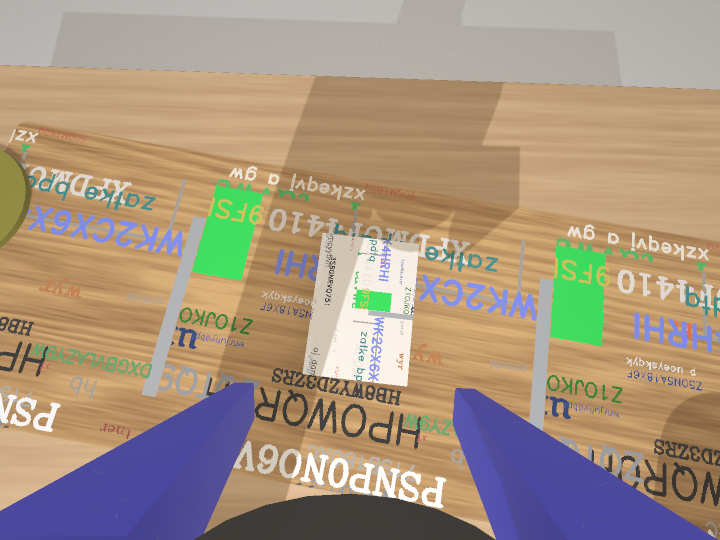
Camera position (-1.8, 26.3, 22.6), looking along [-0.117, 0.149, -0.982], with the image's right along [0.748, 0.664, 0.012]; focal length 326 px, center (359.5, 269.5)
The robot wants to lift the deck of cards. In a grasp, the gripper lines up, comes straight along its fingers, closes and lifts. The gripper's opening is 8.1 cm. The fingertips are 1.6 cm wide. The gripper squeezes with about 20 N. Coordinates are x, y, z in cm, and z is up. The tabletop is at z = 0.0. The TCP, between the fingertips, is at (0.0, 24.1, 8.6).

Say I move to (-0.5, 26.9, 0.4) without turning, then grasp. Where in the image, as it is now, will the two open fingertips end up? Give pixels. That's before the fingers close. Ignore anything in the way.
(316, 337) and (437, 341)

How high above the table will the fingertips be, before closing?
0.4 cm

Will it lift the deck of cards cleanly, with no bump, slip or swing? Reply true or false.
false

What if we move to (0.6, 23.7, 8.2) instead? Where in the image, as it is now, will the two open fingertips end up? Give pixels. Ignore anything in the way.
(259, 415) and (455, 420)

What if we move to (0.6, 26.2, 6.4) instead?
(308, 366) and (477, 370)

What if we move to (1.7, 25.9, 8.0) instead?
(317, 393) and (507, 398)

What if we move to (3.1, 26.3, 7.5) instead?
(346, 405) and (530, 410)

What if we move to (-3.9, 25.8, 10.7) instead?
(192, 301) and (415, 307)

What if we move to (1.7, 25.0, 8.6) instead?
(299, 413) and (500, 418)

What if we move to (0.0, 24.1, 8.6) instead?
(253, 401) and (452, 406)

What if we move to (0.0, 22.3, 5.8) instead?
(245, 418) and (413, 422)
